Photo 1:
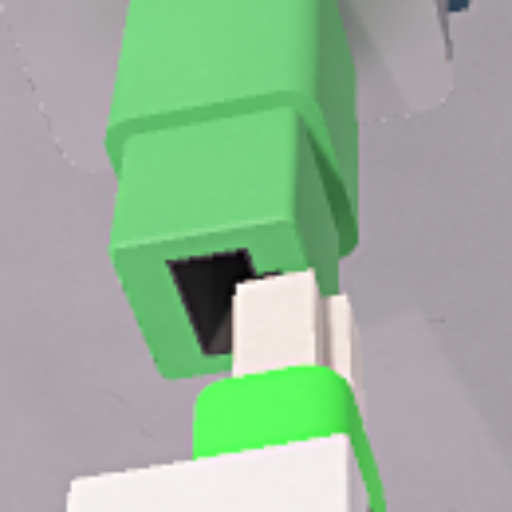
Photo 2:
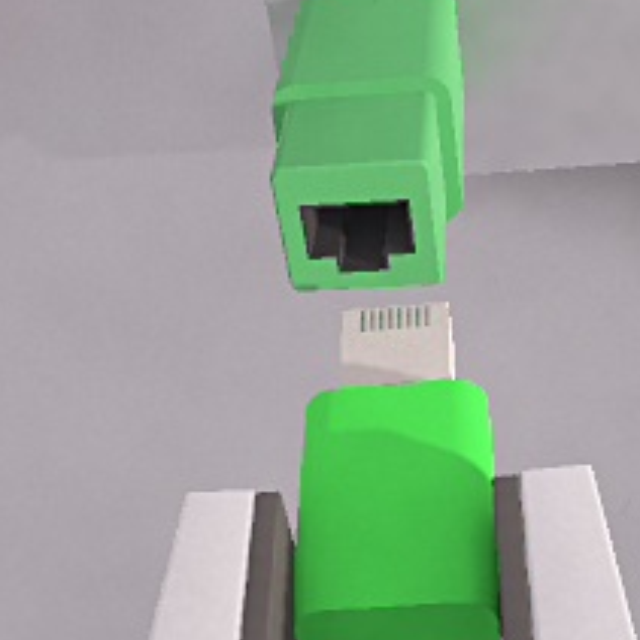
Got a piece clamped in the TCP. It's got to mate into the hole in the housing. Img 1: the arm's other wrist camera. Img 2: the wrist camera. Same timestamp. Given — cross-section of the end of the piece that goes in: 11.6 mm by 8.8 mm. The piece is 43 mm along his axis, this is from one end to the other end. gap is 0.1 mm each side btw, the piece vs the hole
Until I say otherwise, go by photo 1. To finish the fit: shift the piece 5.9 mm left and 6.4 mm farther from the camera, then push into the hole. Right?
Not yet. Tilt the piece's back end 3° farther from the camera, pivoting on its tip. Then make that move, and push it straight in.
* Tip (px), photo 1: (290, 325)
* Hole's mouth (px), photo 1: (225, 303)
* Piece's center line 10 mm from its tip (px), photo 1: (291, 406)
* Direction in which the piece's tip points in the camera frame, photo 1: [0.00, -0.49, 0.87]
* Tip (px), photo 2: (398, 327)
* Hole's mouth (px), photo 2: (357, 229)
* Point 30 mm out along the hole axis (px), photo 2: (333, 407)
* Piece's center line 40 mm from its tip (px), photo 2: (398, 616)
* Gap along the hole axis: 8.9 mm
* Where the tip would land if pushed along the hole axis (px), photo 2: (402, 279)
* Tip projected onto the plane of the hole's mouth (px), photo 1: (293, 256)
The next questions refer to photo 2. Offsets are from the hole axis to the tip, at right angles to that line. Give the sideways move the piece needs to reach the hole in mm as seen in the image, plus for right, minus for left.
-5.8 mm
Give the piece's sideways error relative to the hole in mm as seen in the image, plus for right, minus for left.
+5.8 mm
